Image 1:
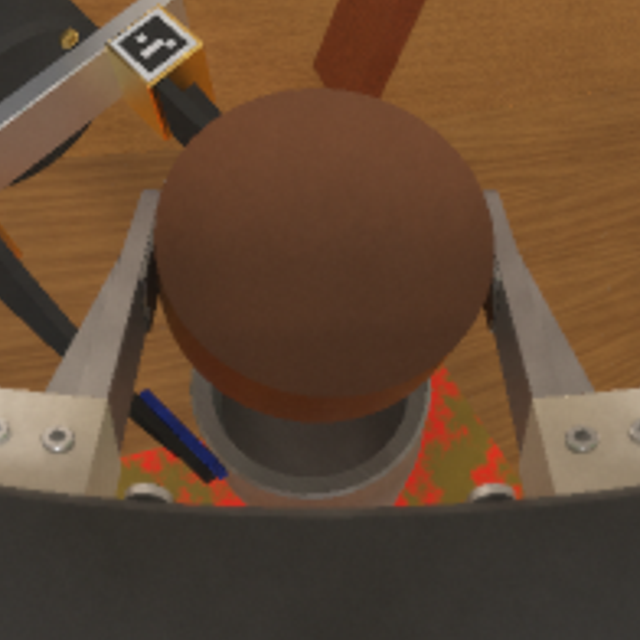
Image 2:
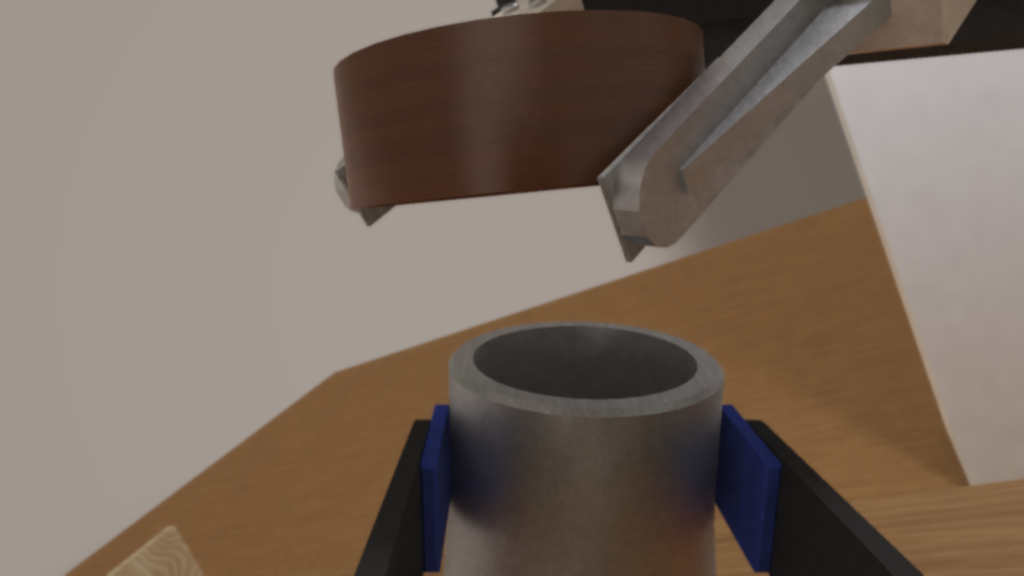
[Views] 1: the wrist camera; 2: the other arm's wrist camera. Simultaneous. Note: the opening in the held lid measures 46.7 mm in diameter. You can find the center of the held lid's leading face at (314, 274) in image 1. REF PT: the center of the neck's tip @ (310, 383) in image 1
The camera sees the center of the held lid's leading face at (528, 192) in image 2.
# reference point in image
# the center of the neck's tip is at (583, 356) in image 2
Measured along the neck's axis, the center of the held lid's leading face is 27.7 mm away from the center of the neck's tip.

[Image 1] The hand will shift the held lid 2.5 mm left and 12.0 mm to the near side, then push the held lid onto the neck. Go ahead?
Not yet. Swing the held lid's back end 7° left, pivoting on its leading end. Then make that move, and slide it straight on.
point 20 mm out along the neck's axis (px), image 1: (307, 356)
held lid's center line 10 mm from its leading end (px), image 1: (321, 252)
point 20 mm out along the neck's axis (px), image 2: (586, 237)
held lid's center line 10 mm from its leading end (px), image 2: (521, 122)
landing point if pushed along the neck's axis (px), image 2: (526, 372)
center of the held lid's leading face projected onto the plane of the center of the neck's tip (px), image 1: (317, 322)
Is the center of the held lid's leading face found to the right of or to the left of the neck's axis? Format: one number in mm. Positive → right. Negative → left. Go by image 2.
-9.0
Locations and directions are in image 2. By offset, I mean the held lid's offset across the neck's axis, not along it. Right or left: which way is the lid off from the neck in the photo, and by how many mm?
Left, 9.0 mm
